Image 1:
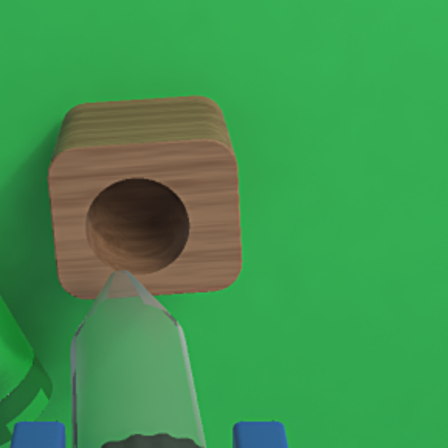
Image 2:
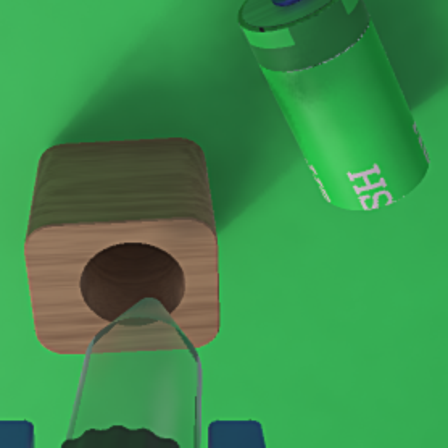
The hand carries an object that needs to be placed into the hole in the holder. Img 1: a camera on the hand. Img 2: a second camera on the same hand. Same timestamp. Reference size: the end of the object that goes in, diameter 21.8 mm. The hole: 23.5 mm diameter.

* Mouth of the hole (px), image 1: (137, 227)
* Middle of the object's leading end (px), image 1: (120, 280)
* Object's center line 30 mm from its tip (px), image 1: (132, 393)
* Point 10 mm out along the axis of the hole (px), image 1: (137, 248)
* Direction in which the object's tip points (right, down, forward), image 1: [-0.10, -0.38, 0.92]
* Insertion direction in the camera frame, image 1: [-0.01, -0.22, 0.98]
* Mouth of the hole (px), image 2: (132, 285)
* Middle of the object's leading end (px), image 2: (149, 309)
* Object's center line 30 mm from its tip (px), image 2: (137, 409)
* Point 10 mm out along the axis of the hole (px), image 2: (133, 318)
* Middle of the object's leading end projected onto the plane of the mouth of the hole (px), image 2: (148, 265)
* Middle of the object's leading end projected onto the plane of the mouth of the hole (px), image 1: (122, 249)

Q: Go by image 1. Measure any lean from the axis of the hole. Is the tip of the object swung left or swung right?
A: It's swung left.

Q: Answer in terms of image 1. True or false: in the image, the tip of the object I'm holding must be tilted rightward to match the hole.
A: True

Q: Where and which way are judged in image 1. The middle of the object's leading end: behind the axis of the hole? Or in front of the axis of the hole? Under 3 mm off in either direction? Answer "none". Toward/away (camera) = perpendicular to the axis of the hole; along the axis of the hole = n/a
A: Behind

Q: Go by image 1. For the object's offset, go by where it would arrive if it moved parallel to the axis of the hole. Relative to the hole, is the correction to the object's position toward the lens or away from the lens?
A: Toward the lens

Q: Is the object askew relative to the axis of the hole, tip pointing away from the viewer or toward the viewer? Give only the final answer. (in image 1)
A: Toward

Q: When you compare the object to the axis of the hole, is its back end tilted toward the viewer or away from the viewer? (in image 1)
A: Away

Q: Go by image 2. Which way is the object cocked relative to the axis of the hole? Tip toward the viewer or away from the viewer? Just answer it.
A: Away

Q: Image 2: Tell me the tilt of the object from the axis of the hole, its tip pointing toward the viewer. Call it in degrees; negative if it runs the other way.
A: -10.1
